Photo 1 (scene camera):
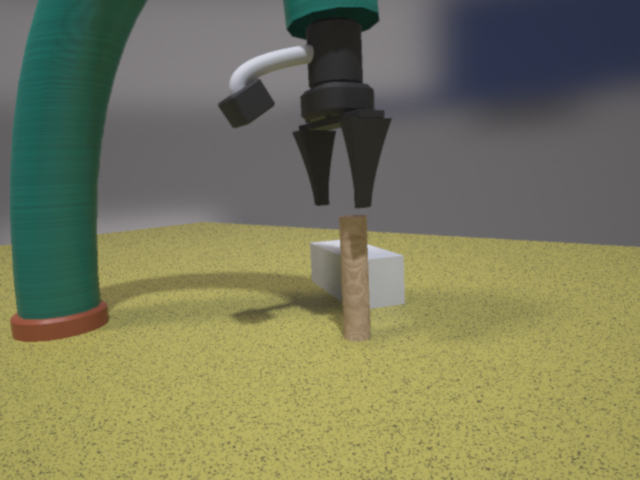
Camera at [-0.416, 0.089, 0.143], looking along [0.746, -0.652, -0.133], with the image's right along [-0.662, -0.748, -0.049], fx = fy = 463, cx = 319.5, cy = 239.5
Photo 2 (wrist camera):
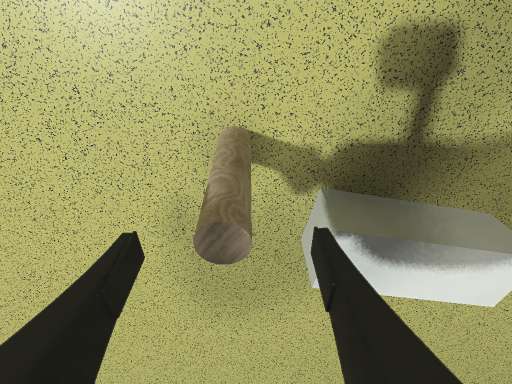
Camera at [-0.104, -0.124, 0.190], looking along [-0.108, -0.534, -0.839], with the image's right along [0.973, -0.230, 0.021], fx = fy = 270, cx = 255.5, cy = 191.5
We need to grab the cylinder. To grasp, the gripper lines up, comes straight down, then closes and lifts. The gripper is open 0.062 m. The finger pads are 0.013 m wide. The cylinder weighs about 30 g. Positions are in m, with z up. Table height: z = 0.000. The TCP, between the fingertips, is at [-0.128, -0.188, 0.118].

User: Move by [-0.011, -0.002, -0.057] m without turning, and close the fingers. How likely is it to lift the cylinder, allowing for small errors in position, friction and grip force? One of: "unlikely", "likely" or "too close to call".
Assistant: likely
